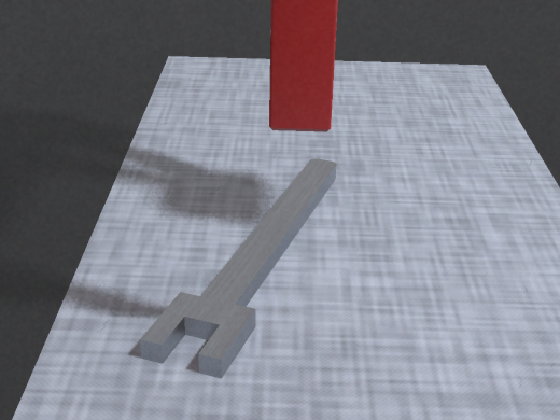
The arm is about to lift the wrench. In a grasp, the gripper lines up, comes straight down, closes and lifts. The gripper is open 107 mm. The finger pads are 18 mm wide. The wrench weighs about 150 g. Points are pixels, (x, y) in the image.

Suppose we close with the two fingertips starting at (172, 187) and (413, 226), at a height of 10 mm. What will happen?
The fingers miss it, and close on air.
